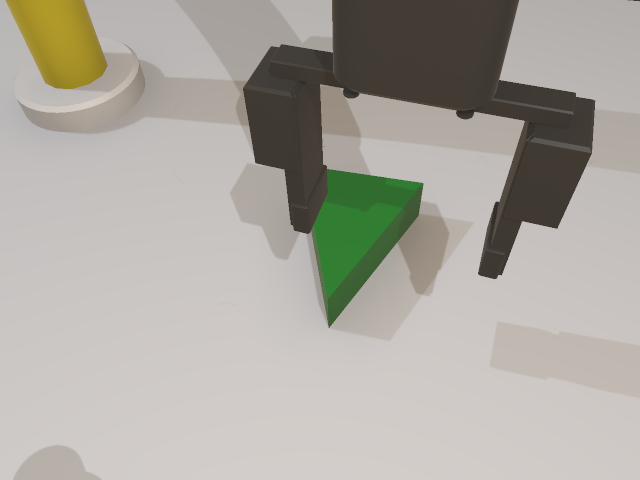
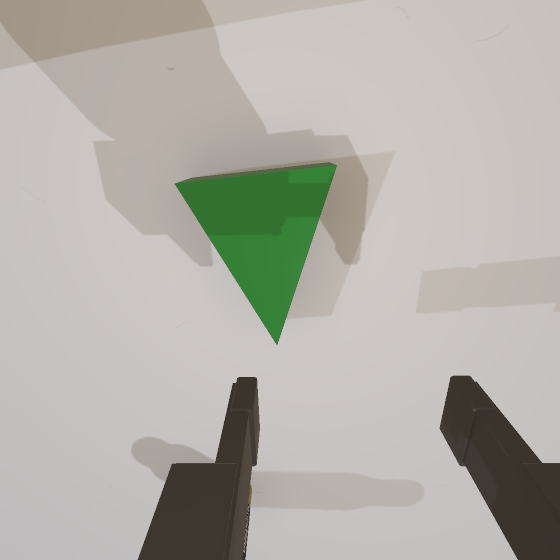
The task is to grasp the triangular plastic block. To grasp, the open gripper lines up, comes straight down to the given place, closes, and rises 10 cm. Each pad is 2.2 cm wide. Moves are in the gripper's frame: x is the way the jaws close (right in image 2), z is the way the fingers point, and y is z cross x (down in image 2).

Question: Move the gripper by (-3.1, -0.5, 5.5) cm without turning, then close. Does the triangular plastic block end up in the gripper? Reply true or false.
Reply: true

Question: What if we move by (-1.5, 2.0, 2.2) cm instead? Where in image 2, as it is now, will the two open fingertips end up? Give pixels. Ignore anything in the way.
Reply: (230, 403) and (380, 402)

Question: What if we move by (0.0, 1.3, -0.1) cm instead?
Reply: (260, 433) and (439, 433)

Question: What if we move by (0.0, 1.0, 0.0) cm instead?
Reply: (259, 424) and (439, 423)

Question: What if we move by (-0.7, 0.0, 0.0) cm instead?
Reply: (240, 403) and (425, 403)

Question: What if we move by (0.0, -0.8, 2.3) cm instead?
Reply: (261, 350) and (422, 349)

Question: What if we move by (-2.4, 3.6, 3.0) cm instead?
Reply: (218, 417) and (355, 417)
